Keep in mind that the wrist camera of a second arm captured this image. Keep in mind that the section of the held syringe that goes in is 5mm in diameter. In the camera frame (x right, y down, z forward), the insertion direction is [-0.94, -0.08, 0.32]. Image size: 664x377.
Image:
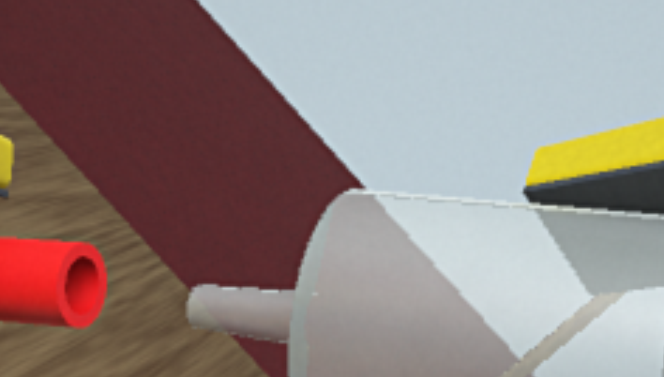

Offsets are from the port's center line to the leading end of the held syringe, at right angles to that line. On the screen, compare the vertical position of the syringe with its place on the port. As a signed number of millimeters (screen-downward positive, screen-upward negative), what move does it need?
-1.1 mm
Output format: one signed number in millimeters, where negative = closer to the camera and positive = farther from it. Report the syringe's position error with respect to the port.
1.4
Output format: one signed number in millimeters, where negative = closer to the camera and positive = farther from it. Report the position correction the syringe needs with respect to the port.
-1.4
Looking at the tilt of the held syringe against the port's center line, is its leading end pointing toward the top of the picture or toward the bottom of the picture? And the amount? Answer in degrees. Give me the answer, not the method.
up, 2.1°
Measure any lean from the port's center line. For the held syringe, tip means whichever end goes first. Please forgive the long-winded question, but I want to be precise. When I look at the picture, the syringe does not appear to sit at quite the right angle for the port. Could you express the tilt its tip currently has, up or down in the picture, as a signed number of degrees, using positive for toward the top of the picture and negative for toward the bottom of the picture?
+2.1°
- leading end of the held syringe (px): [198, 306]
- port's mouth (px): [82, 285]
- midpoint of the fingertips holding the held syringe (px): [525, 351]
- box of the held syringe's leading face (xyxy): [187, 285, 208, 327]
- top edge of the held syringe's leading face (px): [200, 285]
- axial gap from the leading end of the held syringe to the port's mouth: 11.6 mm
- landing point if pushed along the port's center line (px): [90, 297]
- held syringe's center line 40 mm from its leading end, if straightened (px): [628, 341]
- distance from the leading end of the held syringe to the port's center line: 1.8 mm
